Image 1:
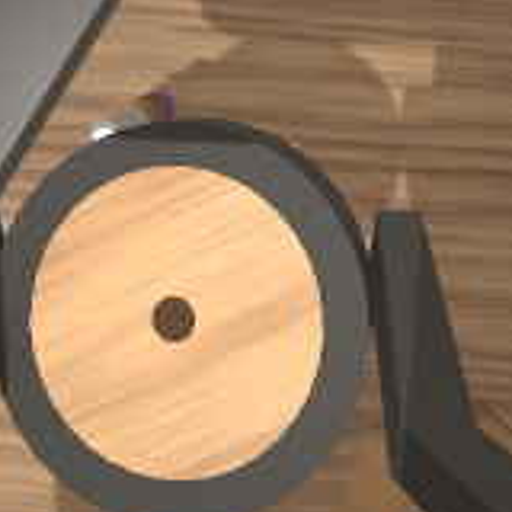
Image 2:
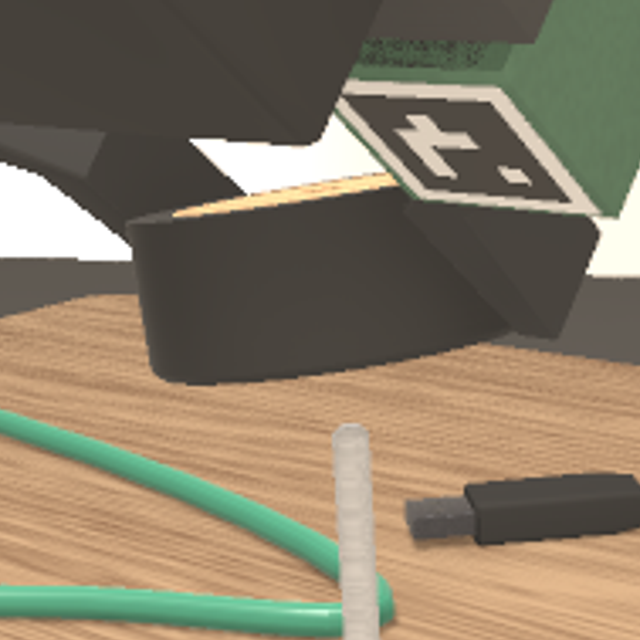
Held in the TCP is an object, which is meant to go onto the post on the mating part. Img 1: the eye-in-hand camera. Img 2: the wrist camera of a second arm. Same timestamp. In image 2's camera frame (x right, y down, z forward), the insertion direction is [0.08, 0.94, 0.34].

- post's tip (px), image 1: (103, 137)
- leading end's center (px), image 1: (202, 291)
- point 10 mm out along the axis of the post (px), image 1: (90, 143)
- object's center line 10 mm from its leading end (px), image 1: (182, 310)
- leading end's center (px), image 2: (344, 346)
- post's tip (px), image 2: (349, 426)
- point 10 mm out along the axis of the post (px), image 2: (344, 329)
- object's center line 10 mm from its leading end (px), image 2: (328, 236)
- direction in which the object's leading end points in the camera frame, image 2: [0.16, 0.96, 0.22]
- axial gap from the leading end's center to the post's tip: 12.8 mm
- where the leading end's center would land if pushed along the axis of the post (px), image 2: (352, 481)
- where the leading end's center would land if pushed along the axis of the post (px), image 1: (208, 267)
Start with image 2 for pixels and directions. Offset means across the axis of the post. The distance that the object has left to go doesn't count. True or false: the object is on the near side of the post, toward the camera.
True
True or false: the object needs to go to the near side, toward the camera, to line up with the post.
False
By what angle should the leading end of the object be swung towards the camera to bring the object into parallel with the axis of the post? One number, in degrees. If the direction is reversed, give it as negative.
-6
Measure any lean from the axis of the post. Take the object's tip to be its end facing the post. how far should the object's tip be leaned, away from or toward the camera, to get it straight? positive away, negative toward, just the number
+6°
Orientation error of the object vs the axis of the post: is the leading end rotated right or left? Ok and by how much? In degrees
right, 5°
